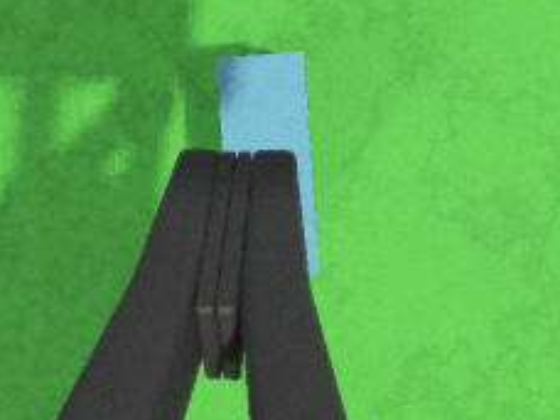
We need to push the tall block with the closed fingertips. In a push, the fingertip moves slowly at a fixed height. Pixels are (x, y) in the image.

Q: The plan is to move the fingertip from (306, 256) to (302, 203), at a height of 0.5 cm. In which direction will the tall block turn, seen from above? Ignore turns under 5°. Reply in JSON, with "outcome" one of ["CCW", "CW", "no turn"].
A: {"outcome": "no turn"}
